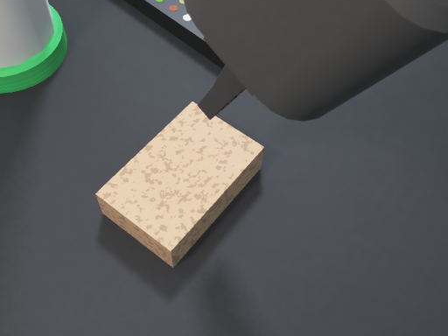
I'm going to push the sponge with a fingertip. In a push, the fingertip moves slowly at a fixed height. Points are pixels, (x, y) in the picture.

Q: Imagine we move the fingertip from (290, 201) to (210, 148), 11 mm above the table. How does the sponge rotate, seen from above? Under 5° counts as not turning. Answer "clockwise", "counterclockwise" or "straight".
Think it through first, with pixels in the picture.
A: In the picture, it goes mostly left.
The center of mass is at (183, 180).
The push's line passes above the center of mass.
Pushing left, above the center of mass, turns it counterclockwise.
Answer: counterclockwise
